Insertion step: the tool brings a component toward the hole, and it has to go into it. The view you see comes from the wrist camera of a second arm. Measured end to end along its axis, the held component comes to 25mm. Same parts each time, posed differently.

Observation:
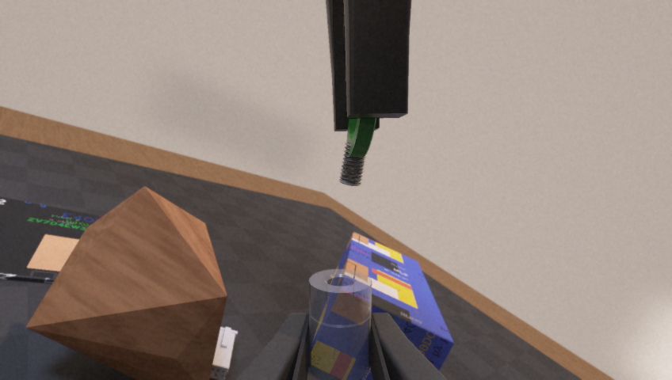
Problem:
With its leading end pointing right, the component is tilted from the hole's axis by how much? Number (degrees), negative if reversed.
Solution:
-9
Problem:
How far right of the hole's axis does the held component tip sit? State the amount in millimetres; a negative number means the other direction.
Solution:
2.1
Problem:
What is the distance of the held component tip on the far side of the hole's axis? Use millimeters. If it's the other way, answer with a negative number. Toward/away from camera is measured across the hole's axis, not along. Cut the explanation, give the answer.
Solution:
1.9

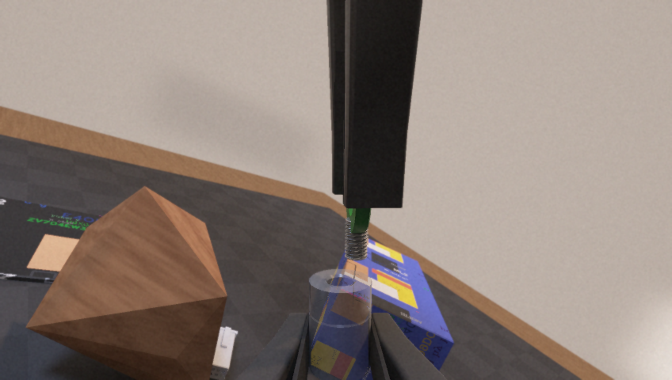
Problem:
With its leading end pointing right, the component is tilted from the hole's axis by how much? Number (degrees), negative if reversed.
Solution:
0
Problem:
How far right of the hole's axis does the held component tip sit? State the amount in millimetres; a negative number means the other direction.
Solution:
3.9

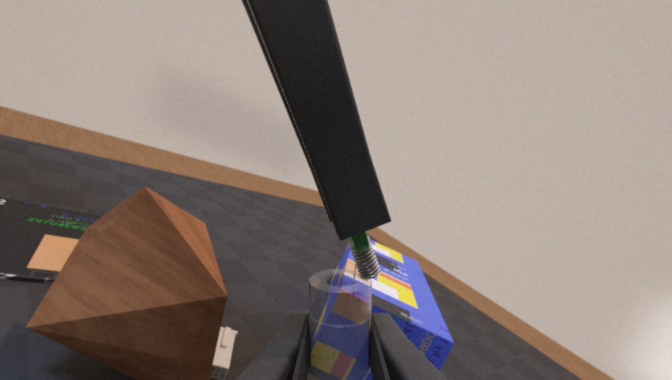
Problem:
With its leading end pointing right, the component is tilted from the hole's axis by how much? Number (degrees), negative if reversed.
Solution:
20
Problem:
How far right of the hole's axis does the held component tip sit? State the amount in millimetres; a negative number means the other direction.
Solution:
8.0
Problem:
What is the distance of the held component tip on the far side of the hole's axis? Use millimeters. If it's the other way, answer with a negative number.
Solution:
1.5

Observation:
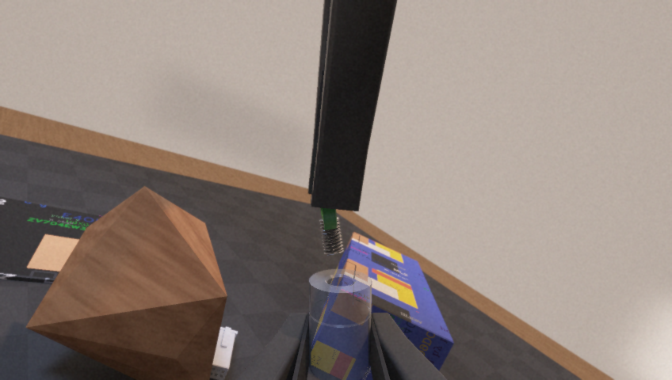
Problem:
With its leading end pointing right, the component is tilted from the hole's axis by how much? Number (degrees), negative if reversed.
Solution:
9
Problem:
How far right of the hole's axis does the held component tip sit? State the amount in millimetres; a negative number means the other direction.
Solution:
-1.9
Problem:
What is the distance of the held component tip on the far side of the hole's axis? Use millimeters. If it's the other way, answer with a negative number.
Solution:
10.7

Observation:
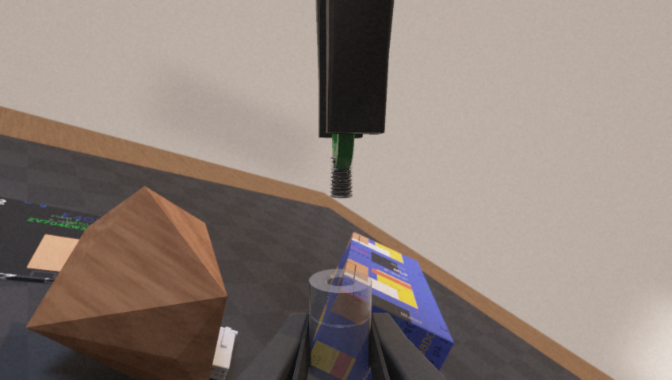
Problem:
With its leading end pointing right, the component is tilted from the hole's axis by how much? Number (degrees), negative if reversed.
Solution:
0
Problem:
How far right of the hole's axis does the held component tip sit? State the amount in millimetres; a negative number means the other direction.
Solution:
0.0
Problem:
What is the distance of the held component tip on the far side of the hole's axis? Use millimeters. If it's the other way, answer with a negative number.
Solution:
0.0

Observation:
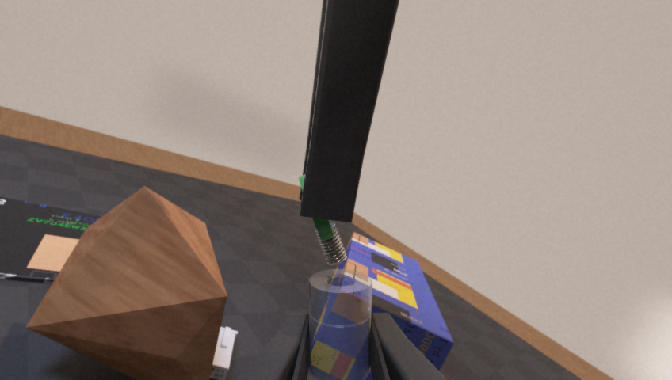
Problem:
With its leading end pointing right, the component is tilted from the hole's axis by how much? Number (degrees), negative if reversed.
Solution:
21
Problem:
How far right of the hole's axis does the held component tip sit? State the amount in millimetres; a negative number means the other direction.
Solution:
-0.9
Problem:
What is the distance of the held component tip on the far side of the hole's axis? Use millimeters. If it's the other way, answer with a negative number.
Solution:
5.5

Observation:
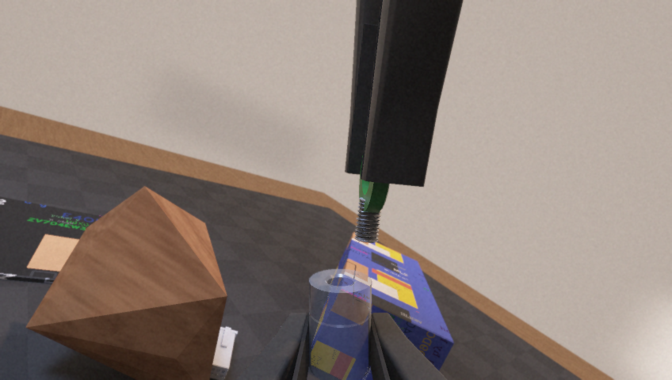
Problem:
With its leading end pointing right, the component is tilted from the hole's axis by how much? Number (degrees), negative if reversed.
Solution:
-5
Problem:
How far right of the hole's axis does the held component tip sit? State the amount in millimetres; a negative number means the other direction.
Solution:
6.3
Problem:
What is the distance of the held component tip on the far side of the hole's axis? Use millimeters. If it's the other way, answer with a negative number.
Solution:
-3.8

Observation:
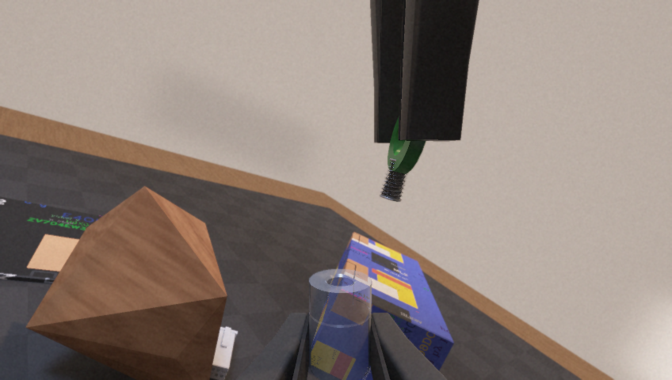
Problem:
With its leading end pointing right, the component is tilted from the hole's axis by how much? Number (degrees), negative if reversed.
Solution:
-14
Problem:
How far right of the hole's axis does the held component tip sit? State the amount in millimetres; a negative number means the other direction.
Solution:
12.4
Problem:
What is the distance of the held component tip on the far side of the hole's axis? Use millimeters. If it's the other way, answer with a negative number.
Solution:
2.4
